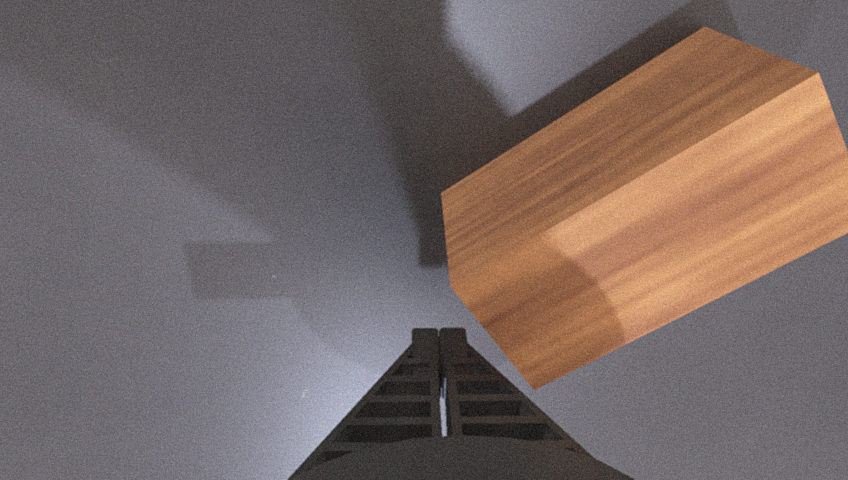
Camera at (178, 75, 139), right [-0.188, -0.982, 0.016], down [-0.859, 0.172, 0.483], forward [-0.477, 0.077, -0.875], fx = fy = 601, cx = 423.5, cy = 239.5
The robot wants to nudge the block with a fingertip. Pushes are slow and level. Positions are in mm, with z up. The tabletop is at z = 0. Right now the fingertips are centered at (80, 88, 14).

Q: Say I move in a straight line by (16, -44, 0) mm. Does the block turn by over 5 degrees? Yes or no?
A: Yes

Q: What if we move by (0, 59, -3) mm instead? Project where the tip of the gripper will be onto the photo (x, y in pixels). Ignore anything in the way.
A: (226, 366)
